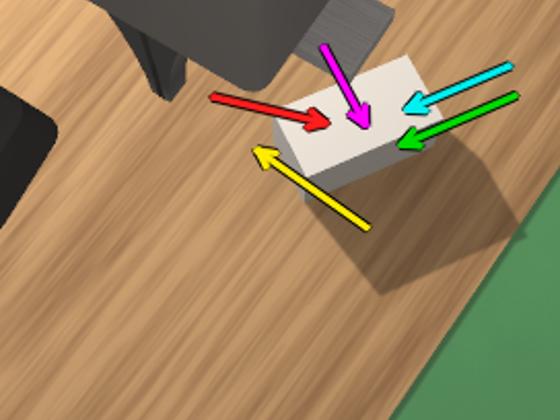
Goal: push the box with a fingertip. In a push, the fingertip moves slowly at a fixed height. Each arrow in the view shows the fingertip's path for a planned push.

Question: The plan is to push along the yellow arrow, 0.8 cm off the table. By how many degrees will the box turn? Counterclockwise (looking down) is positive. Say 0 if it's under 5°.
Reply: -34

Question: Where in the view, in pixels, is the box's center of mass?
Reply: (355, 129)

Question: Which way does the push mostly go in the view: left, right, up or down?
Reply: left
